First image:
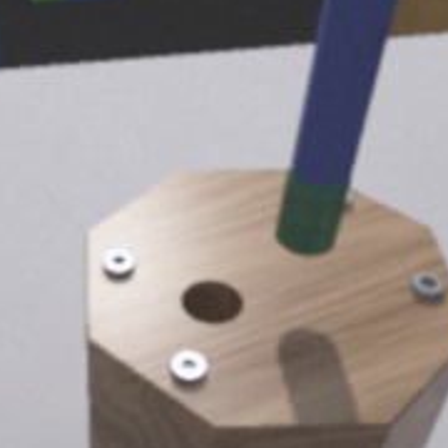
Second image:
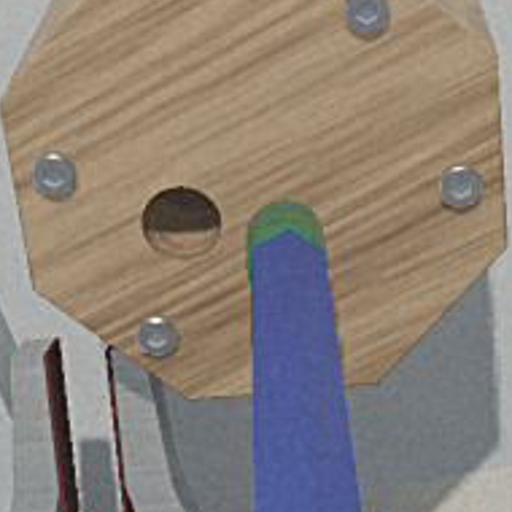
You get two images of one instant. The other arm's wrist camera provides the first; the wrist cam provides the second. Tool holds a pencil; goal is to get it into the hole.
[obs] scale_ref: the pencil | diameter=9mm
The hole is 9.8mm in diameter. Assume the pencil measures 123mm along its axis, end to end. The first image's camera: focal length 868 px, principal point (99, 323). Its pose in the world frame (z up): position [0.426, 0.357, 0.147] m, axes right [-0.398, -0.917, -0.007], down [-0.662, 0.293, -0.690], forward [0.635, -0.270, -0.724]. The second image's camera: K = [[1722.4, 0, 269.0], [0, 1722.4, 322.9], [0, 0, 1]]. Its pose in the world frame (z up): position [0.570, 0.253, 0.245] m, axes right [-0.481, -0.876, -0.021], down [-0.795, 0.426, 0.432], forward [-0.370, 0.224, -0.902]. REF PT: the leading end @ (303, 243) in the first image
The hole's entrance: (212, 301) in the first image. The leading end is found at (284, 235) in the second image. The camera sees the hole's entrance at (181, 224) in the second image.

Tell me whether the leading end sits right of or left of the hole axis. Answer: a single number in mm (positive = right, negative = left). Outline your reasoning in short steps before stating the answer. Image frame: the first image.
Leading end at (303, 243), hole at (212, 301)
Gap along the axis ≈ 10.4 mm
Pushed straight in, it lands at (292, 293)
Its miss has a component of 78.3 px right
Scale that way ≈ 6.5 px/mm
Offset = 78.3 / 6.5 = 12.0 mm
Answer: 12.0
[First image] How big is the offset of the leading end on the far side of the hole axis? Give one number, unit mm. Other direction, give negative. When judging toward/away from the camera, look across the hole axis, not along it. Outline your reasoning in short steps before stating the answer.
The first image: leading end at (303, 243), hole at (212, 301)
The second image: leading end at (284, 235), hole at (181, 224)
Let g be the gap along the axis, d the offset away from the first image's camera, and s the offset to the right in the first image
s ≈ 12.0 mm
In the first image it looks 10.2 mm out along the axis: 0.71 g + 0.7 d - 0.04 s = 10.2
In the second image it looks -0.8 mm out along the axis: 0.39 g - 0.92 d - 0.04 s = -0.8
Solving: g = 10.4 mm, d = 4.7 mm
Answer: 4.7
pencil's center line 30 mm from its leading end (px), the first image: (349, 47)
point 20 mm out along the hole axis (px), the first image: (224, 199)
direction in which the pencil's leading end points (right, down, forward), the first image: [-0.04, 0.76, 0.65]
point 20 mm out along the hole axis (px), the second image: (169, 292)
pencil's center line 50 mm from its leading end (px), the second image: (296, 400)
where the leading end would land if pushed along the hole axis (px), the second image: (285, 201)
